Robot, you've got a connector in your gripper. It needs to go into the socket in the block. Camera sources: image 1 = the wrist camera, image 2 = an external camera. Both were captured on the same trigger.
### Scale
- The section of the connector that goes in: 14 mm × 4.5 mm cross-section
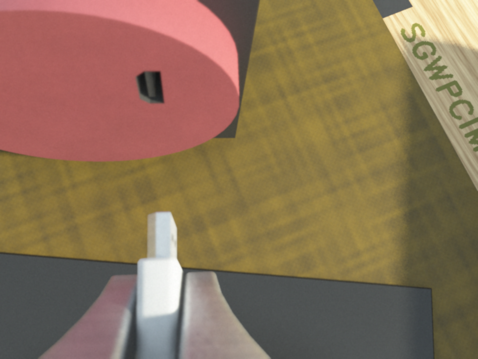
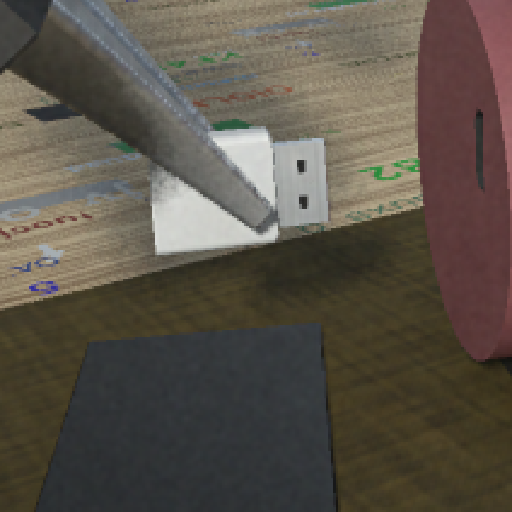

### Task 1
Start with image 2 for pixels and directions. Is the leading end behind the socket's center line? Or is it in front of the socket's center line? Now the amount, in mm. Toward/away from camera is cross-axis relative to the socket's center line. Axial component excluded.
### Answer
In front, 1.9 mm
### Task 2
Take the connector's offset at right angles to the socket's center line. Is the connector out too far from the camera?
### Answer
No
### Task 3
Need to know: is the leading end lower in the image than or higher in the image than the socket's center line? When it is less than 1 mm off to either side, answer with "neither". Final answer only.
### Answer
Lower
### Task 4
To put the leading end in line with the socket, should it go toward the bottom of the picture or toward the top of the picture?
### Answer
Up
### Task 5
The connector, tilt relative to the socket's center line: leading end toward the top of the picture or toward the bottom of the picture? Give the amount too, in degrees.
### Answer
Up, 1°
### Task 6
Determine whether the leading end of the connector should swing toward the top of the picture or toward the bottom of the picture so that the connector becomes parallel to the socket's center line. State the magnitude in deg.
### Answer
Down, 1°
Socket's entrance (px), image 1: [150, 88]
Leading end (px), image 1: [162, 219]
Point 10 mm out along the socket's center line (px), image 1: [149, 132]
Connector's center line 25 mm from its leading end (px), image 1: [162, 352]
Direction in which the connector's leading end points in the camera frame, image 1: [-0.04, -0.95, 0.30]
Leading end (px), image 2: [326, 178]
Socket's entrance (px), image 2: [479, 148]
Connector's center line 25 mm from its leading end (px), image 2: [175, 194]
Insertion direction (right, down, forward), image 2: [0.96, -0.08, 0.27]
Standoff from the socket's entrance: 27.9 mm
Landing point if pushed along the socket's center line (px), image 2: [483, 162]
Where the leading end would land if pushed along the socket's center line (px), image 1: [163, 92]
